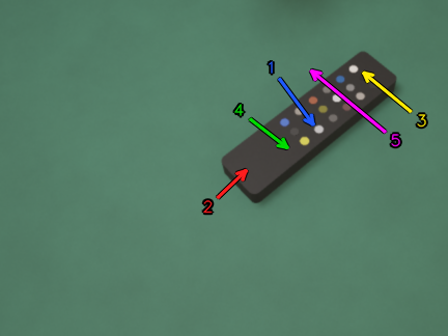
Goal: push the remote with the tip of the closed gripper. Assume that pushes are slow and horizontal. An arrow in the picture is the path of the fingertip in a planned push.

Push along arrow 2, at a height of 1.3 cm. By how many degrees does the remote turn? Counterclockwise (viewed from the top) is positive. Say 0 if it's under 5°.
0
